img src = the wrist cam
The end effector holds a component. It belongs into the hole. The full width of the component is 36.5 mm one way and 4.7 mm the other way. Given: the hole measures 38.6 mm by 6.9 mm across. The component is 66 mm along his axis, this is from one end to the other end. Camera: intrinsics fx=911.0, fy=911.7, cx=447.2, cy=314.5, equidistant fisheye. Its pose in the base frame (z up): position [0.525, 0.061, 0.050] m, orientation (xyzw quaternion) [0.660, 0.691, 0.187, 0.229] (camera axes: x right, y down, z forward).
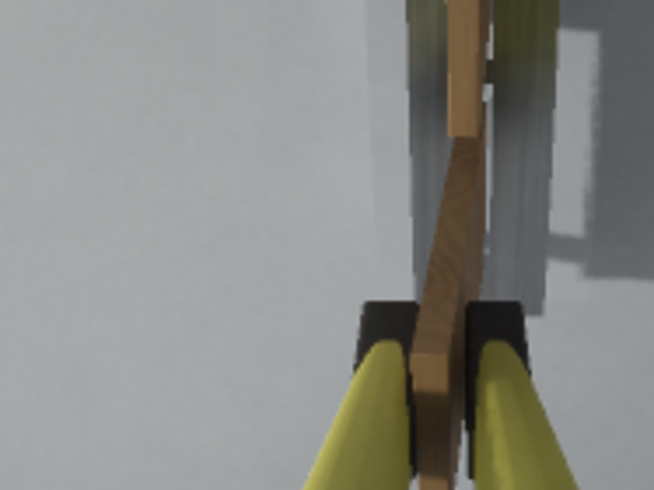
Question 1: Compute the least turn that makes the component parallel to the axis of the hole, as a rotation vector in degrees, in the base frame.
[-2, -8, 0]
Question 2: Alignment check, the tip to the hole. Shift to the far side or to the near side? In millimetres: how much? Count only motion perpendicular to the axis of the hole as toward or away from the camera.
Far side, 2.0 mm
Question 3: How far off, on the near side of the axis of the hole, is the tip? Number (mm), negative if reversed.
+2.0
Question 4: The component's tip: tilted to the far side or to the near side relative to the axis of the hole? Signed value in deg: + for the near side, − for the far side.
+7.8
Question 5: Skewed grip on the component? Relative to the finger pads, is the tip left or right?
Right
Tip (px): (474, 183)
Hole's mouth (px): (473, 173)
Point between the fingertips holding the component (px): (442, 336)
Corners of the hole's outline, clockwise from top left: (456, 83), (492, 84), (489, 255), (457, 254)
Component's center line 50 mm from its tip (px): (445, 367)
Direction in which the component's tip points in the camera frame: [0.11, -0.66, 0.74]
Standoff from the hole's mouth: 9.0 mm
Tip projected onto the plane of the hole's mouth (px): (476, 164)
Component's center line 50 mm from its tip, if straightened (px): (458, 333)
